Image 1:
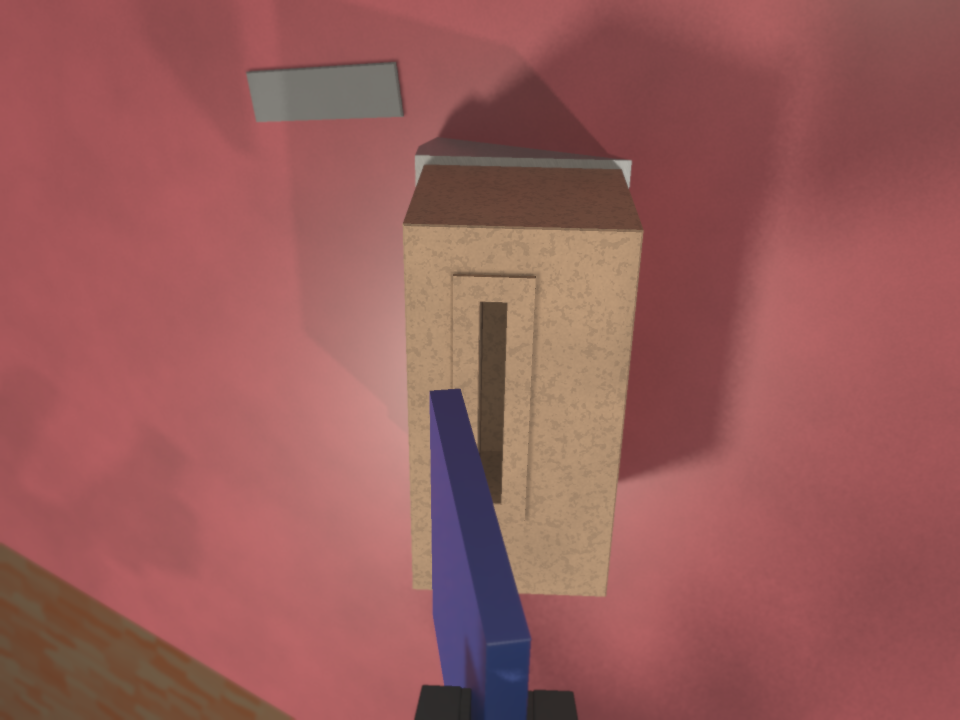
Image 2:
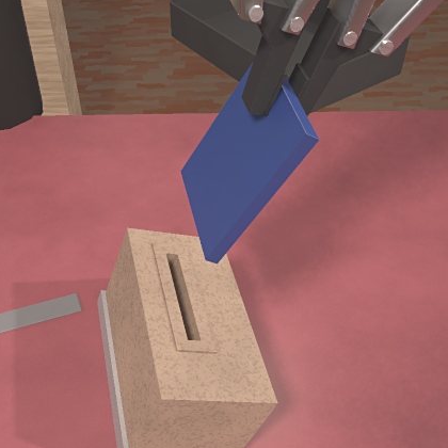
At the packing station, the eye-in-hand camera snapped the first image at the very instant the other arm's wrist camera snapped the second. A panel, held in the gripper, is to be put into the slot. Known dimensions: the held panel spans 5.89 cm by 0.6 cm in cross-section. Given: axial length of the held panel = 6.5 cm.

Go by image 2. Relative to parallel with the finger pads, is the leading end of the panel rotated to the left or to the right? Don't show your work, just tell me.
Left
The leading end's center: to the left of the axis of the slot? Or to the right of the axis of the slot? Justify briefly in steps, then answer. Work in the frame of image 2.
Leading end at (197, 215), slot at (182, 294)
Gap along the axis ≈ 46.5 mm
Pushed straight in, it lands at (166, 288)
Its miss has a component of 17.3 px to the left
Scale that way ≈ 2.01 px/mm
Offset = 17.3 / 2.01 = 8.6 mm
Answer: Left
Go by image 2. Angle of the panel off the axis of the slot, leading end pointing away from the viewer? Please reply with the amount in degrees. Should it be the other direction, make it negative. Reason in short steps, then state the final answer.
If it were straight, the panel would be seen about 57° from end-on
It's seen about 61° from end-on
Its tail end leans 61 - 57 = 4° away from the viewer, so its leading end points toward the viewer
Answer: -4
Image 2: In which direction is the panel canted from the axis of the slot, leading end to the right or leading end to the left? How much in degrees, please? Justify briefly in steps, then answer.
Leading end at (197, 215)
50 mm back along its center line: (265, 122)
If it were straight, that would be at (241, 112)
The difference has a component of 25.7 px to the right
At about 2.6 px/mm, that's 25.7 / 2.6 = 9.9 mm
Its tail end leans asin(9.9 / 50) = 11° that way, so its leading end points to the left
Answer: 11 deg left
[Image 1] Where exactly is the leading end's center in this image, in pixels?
(445, 509)
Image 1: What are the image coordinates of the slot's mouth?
(491, 409)
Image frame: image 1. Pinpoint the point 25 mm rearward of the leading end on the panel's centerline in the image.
(463, 594)
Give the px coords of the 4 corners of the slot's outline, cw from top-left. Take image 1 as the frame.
(479, 302), (507, 302), (501, 504), (476, 503)
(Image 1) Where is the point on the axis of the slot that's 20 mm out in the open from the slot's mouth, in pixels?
(488, 452)
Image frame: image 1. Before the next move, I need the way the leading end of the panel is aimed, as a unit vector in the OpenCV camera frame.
[-0.16, -0.49, 0.86]
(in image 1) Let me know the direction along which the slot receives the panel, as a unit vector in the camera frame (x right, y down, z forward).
[0.04, -0.46, 0.89]
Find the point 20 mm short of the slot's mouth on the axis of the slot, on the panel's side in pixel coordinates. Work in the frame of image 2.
(195, 264)
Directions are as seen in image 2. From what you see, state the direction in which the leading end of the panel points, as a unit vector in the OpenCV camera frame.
[-0.47, 0.59, 0.65]
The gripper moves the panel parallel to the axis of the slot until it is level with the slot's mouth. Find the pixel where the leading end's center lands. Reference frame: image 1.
(459, 398)
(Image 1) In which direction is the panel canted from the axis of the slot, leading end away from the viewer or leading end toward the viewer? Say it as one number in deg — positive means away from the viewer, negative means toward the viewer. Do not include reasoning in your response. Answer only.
-1
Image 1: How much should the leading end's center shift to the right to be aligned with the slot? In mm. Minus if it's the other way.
8.4
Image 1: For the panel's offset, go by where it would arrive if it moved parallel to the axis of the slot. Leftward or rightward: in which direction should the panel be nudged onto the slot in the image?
Rightward
